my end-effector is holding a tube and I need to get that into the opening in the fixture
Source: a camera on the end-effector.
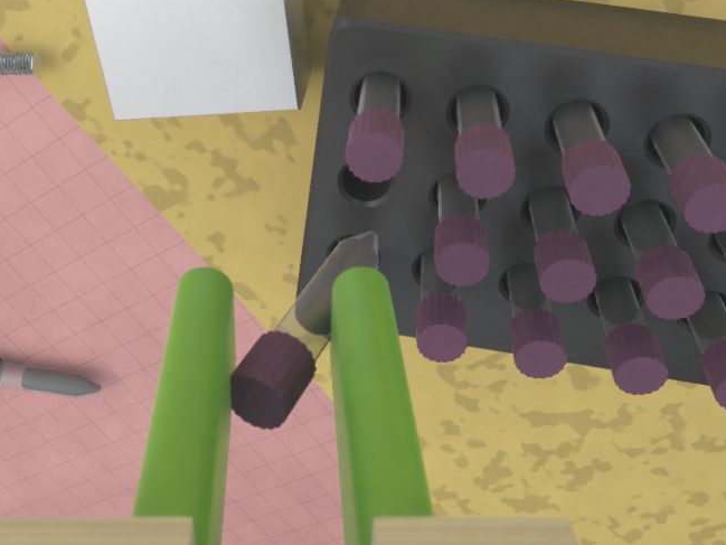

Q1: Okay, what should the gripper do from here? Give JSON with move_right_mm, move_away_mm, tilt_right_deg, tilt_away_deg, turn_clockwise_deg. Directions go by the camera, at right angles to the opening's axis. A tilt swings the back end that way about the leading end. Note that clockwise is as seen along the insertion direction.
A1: {"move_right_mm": -2.4, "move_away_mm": 5.5, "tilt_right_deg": 19, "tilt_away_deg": -3, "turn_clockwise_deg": 0}

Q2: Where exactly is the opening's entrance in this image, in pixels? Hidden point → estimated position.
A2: (366, 182)

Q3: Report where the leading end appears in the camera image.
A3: (372, 235)

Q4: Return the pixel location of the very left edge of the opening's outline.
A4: (341, 180)

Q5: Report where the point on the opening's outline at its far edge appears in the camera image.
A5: (363, 203)

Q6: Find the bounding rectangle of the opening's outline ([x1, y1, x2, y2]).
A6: [341, 160, 390, 203]

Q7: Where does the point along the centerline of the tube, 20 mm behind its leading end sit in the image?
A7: (329, 296)

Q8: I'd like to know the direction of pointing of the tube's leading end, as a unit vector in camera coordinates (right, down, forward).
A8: [0.45, -0.51, 0.73]

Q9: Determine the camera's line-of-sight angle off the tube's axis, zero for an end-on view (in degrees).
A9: 40

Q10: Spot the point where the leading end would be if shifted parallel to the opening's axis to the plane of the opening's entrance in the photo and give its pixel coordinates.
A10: (379, 161)

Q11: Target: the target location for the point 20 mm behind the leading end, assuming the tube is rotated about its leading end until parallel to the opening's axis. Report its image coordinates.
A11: (366, 300)
